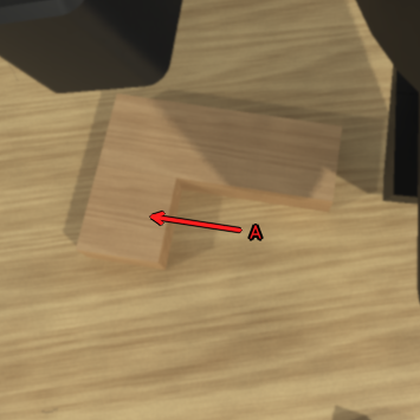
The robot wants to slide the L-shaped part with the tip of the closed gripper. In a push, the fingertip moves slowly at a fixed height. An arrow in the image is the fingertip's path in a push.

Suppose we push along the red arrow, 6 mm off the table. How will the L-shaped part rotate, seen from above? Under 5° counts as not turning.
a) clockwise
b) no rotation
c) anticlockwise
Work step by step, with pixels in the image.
The push goes from (239, 230) to (152, 216).
In the image, it goes mostly left.
The center of mass is at (199, 169).
The push's line passes below the center of mass.
Pushing left, below the center of mass, turns it clockwise.
Answer: a
